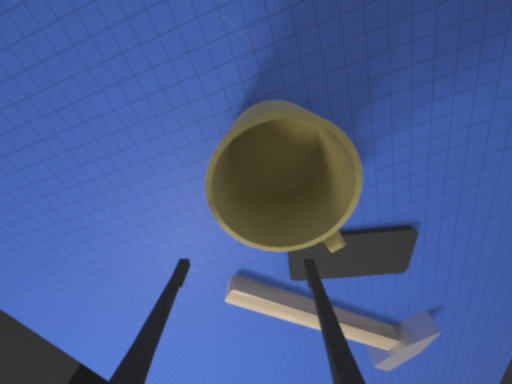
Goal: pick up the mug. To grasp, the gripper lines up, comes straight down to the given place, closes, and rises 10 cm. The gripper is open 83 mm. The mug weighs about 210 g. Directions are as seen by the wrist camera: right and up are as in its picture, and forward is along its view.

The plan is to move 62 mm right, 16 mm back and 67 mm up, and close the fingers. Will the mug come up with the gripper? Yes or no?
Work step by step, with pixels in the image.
Open fingertips: (276, 168) and (404, 167)
Their height above the table: 50 mm
Way in: clear.
The fingers overlap it by 26 mm from their tips.
Width at the pads: 3 mm
Once gripped, the pads press on it head-on.
Weight: about 210 g
Center of mass: (281, 170), 38 mm horizontally from the middle of where it's gripped
The pads can hold that.
Answer: Yes
